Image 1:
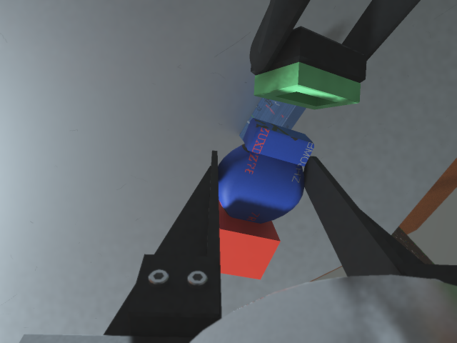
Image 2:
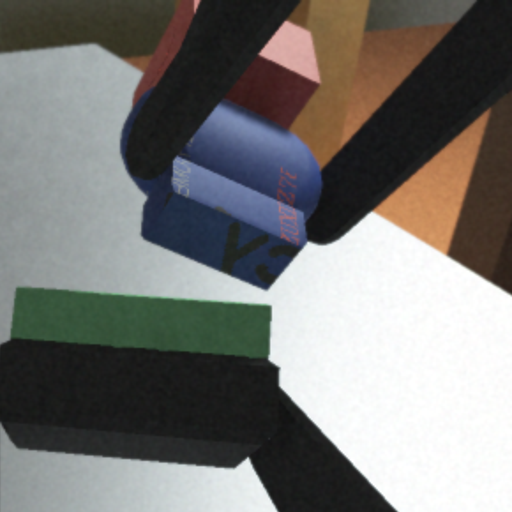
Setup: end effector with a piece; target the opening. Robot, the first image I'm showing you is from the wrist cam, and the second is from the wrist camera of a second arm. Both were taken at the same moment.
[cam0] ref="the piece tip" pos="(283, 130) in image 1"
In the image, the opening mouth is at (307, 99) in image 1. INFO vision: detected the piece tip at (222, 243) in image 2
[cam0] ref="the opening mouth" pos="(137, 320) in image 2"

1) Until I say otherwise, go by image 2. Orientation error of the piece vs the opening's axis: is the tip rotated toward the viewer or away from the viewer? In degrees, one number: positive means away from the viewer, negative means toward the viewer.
-29
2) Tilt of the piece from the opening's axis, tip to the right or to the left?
right
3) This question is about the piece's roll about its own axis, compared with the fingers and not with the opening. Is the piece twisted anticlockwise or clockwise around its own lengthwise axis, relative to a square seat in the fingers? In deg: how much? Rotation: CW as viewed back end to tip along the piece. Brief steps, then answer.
Across its tip, its midline runs from (159, 216) to (284, 270)
Square in the fingers, that would run from (163, 210) to (279, 275)
So it's rolled about 6° clockwise
Answer: 6 degrees clockwise
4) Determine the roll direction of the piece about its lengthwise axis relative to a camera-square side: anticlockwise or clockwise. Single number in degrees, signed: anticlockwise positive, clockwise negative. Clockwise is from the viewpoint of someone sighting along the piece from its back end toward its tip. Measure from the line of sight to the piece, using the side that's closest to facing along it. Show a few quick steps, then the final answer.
Across its tip, its midline runs from (159, 216) to (284, 270)
Square to the camera, that would run from (150, 249) to (298, 237)
So it's rolled about 33° anticlockwise
Answer: 33
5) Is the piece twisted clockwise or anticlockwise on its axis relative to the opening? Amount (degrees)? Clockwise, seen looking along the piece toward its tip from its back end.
22 degrees anticlockwise
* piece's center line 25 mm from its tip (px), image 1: (262, 177)
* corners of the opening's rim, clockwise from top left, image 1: (274, 96), (296, 91), (338, 102), (316, 106)
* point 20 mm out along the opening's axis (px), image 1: (304, 141)
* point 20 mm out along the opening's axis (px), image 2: (146, 220)
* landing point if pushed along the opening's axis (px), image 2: (217, 326)
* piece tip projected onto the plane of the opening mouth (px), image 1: (285, 94)
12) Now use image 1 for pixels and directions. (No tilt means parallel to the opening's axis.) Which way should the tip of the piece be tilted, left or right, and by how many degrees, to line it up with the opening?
Left, 21 degrees
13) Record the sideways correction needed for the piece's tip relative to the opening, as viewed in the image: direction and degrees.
Left, 21°
